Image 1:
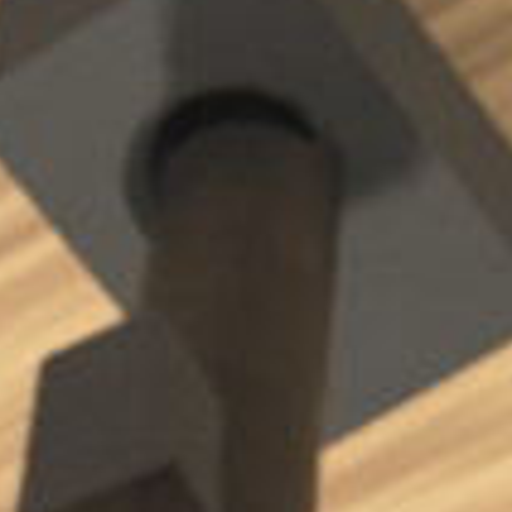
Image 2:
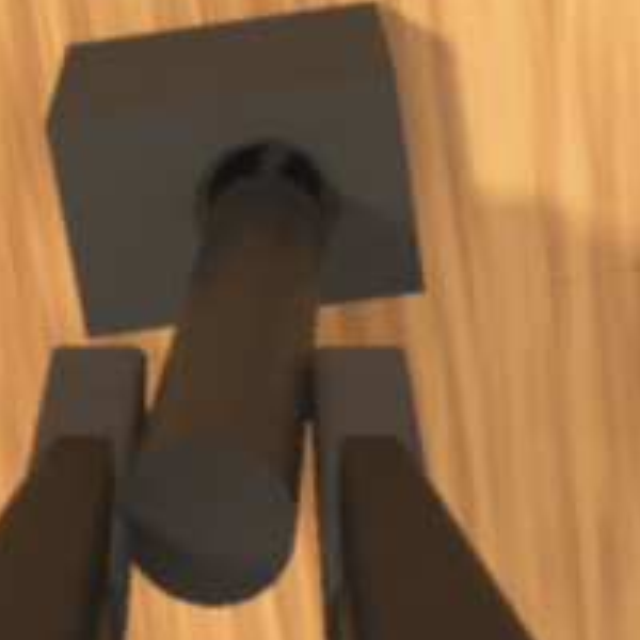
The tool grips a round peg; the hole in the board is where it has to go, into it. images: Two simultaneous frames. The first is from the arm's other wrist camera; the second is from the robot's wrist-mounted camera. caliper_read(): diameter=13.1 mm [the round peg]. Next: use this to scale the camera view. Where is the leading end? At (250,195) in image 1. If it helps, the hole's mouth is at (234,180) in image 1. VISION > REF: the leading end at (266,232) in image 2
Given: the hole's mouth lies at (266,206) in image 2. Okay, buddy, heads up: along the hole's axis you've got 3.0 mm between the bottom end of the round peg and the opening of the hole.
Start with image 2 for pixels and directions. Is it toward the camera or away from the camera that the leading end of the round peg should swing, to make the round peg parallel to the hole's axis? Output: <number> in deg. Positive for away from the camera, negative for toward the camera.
-8
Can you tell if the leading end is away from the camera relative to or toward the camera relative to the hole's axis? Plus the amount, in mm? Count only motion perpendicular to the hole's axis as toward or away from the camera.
Away, 1.4 mm
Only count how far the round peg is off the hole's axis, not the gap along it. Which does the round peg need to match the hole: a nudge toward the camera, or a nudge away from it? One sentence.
It needs a nudge toward the camera.
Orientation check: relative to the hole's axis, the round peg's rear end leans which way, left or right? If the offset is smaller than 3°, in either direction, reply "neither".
Left
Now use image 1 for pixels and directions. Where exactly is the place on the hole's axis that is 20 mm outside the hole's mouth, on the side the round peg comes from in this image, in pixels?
(222,343)
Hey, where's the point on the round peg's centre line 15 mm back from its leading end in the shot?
(229,347)
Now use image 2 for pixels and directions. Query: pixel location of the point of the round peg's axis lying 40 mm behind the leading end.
(223,445)
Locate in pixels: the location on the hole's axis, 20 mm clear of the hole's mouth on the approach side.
(272,315)
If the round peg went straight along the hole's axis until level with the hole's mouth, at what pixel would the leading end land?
(266,217)
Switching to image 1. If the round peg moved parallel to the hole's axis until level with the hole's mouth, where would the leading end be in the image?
(251,173)
